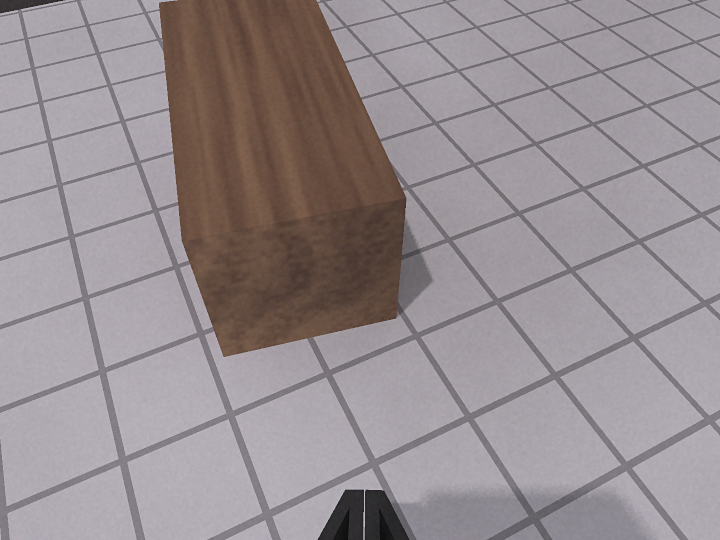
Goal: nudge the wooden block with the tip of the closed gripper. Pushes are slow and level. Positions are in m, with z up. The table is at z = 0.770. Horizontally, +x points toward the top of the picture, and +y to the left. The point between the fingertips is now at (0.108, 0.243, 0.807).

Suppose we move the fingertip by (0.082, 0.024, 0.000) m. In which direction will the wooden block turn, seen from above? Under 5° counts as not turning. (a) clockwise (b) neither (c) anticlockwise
b
